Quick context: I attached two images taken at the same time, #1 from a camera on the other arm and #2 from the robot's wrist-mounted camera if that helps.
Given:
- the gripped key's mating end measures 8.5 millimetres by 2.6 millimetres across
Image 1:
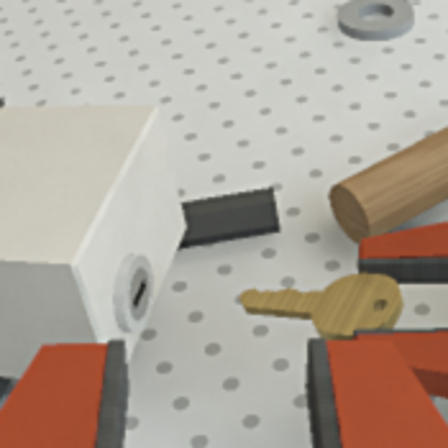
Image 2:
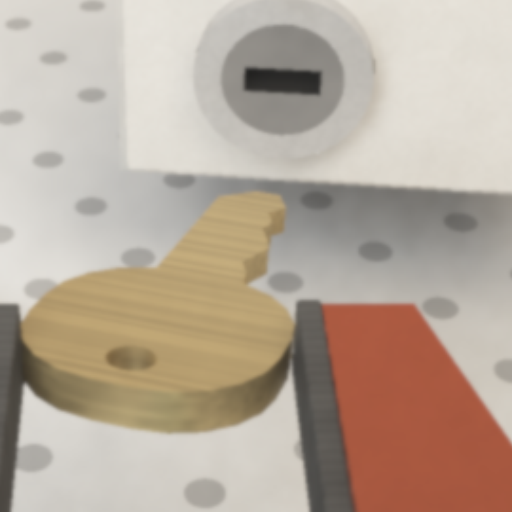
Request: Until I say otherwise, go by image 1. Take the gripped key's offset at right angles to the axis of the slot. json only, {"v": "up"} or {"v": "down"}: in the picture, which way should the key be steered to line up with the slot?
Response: {"v": "down"}

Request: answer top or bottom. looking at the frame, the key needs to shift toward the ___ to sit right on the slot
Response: bottom

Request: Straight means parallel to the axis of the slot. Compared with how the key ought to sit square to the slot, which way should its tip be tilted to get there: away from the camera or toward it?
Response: Toward it

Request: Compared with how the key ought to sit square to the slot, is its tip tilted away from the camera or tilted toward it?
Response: Away from the camera

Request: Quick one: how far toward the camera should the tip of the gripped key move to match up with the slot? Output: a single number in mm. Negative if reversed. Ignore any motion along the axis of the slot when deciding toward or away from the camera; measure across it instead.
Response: -1.0

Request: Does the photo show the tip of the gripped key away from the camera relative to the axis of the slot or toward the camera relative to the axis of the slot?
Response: Toward
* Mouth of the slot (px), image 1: (139, 294)
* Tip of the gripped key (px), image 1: (242, 297)
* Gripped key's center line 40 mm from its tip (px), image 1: (383, 311)
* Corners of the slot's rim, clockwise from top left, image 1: (143, 278), (145, 286), (135, 310), (132, 301)
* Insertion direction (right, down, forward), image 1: [-0.95, -0.10, 0.29]
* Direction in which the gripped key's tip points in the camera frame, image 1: [-0.82, -0.12, 0.56]
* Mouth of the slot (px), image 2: (282, 81)
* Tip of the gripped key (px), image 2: (266, 205)
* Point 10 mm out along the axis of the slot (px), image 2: (276, 124)
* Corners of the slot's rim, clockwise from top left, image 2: (244, 66), (322, 71), (320, 95), (243, 90)
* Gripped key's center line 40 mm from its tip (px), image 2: (127, 382)
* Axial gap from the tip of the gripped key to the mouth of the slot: 28.8 mm
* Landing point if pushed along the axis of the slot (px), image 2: (284, 69)
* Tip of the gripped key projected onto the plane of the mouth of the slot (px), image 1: (138, 289)

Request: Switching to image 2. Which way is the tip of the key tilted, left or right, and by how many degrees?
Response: Right, 13 degrees

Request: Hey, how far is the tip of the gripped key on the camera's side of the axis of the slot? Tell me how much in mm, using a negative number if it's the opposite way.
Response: 1.5

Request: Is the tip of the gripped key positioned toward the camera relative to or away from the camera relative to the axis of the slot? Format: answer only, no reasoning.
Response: Toward
